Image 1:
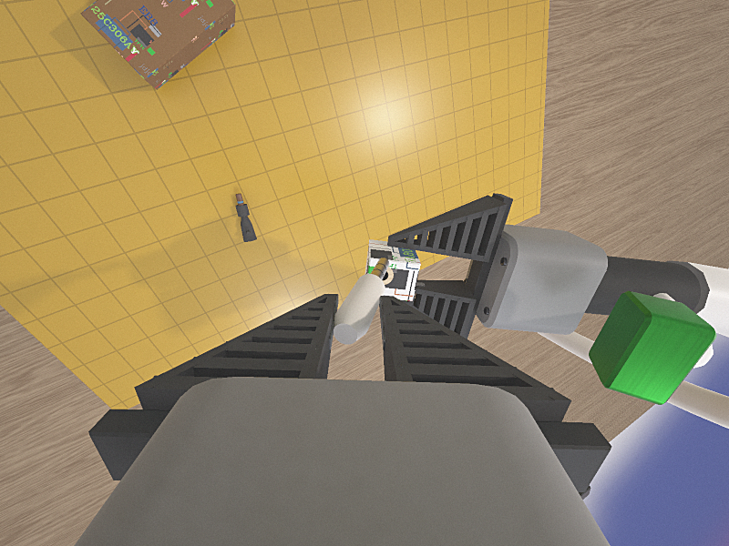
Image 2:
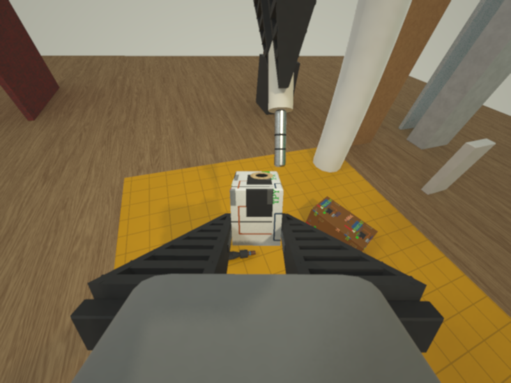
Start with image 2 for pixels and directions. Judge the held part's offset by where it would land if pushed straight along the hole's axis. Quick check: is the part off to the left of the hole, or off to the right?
It's off to the right.
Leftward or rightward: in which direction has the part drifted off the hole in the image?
Rightward
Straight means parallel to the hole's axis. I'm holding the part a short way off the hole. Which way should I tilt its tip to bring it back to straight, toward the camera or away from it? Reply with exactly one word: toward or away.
away
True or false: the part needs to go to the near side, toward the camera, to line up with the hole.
True
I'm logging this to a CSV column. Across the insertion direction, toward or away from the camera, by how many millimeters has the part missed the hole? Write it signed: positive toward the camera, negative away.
-1.5
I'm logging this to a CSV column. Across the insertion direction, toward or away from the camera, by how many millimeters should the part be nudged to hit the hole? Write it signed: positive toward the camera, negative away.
1.5
